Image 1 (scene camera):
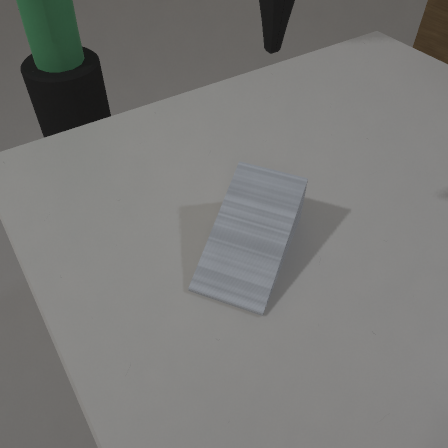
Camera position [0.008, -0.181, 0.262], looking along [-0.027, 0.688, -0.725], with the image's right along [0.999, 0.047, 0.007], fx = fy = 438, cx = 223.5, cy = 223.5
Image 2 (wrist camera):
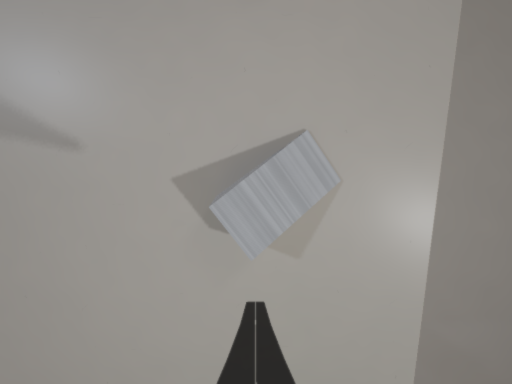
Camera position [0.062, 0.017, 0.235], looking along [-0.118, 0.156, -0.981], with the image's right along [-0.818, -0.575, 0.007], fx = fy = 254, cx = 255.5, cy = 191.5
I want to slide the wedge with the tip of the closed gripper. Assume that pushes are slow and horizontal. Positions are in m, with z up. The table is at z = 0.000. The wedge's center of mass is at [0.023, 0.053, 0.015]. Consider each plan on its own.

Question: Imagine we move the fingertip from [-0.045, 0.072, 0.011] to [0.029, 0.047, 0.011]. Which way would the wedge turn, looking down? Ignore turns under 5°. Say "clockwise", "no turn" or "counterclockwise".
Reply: counterclockwise

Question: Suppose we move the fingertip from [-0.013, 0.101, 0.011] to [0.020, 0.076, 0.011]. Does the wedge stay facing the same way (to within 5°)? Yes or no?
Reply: No

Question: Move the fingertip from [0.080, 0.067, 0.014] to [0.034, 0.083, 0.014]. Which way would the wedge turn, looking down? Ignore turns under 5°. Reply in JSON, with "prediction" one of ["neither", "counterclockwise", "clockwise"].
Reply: {"prediction": "counterclockwise"}

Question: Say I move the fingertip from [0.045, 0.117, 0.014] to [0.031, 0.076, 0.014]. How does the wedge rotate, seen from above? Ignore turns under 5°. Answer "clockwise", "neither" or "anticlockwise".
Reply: neither

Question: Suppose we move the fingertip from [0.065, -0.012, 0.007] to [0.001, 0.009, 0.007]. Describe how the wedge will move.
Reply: It slides, and turns clockwise by about 30° (seen from above).

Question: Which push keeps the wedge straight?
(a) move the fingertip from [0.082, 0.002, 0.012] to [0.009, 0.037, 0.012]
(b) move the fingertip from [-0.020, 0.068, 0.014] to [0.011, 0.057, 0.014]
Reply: (b)

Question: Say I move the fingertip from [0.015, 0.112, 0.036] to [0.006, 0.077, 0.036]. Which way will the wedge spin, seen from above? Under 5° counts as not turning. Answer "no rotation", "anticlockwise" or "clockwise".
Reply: anticlockwise
